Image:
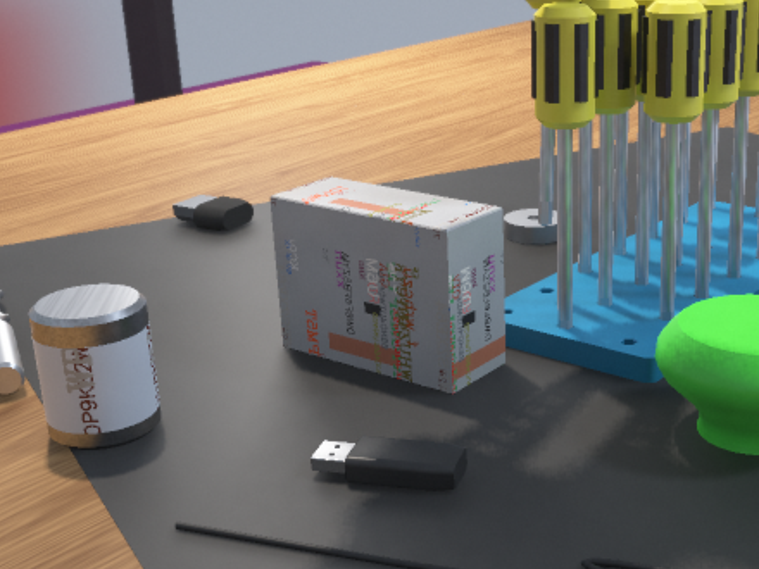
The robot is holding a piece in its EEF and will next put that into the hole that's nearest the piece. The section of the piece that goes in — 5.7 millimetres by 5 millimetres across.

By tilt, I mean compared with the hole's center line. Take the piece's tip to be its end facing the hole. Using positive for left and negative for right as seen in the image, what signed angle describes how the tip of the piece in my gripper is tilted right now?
2°
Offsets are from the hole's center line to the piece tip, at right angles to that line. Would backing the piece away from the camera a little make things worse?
No
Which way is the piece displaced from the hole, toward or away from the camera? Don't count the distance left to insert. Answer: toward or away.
toward
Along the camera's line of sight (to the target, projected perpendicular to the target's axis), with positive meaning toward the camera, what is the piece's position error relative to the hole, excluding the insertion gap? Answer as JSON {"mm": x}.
{"mm": 6}
